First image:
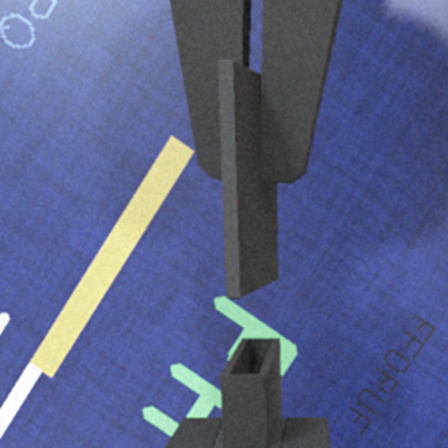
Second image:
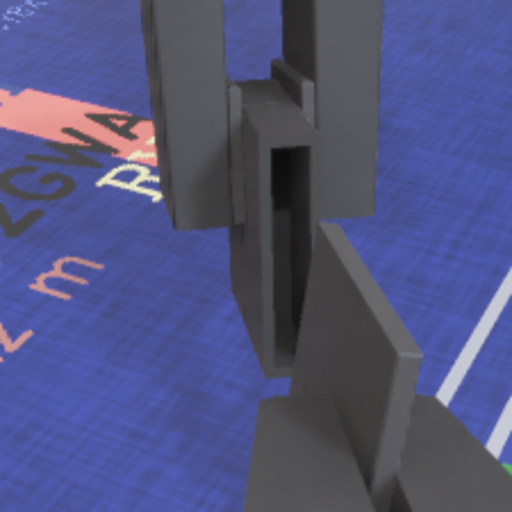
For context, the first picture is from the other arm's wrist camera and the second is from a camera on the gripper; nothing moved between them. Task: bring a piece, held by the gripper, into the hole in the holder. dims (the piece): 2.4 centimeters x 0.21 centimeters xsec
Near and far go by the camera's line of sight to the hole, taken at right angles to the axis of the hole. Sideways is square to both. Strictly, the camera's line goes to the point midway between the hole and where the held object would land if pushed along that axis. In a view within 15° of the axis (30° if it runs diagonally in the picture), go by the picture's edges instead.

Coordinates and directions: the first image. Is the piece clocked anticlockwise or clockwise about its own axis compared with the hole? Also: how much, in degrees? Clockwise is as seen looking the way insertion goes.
clockwise, 10 deg
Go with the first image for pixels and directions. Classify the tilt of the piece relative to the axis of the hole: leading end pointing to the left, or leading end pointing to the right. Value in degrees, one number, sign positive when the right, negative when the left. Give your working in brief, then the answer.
Leading end at (254, 288)
30 mm back along its center line: (249, 85)
If it were straight, that would be at (247, 85)
The difference has a component of 1.8 px to the right
At about 6.73 px/mm, that's 1.8 / 6.73 = 0.3 mm
Its rear end leans asin(0.3 / 30) = 1° that way, so its leading end points to the left
Answer: -1
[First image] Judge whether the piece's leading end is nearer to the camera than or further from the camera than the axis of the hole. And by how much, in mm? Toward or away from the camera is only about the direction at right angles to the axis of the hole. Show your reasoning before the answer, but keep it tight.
The first image: leading end at (254, 288), hole at (253, 354)
The second image: leading end at (308, 329), hole at (292, 260)
Let g be the gap along the axis, d the offset away from the first image's camera, and s the offset to the right in the first image
s ≈ 0.6 mm
In the first image it looks 10.7 mm out along the axis: 0.98 g + 0.21 d = 10.7
In the second image it looks 7.3 mm out along the axis: 0.4 g + 0.87 d - 0.3 s = 7.3
Solving: g = 10.1 mm, d = 4.0 mm
Answer: further, 4.0 mm
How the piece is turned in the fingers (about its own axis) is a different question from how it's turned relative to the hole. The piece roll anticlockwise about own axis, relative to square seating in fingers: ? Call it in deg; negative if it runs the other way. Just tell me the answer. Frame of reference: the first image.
-7
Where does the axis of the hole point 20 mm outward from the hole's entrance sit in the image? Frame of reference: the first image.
(248, 226)
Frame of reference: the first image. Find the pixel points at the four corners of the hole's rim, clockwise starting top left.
(248, 339), (273, 339), (259, 374), (229, 374)
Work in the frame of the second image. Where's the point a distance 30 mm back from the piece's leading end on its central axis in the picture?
(377, 475)
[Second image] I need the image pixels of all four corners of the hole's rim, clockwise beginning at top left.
(270, 148), (310, 145), (312, 365), (274, 368)
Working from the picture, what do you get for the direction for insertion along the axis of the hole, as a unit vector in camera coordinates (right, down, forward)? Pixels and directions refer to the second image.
[-0.07, -0.35, 0.93]
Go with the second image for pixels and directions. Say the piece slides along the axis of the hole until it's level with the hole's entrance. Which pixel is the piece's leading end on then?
(291, 293)
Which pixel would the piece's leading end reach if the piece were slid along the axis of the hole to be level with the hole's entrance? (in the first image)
(256, 349)
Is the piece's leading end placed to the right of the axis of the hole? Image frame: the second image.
no
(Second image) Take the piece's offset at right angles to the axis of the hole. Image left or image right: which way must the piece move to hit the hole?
Image right
